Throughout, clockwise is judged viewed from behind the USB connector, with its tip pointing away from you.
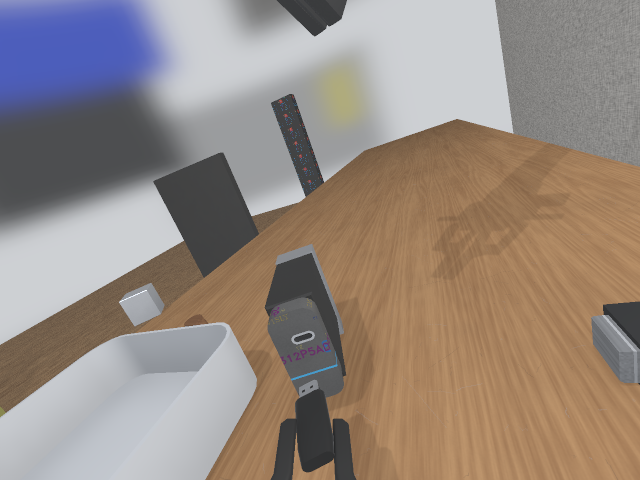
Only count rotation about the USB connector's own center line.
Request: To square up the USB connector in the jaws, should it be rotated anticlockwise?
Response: no

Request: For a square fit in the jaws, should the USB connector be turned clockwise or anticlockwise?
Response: clockwise
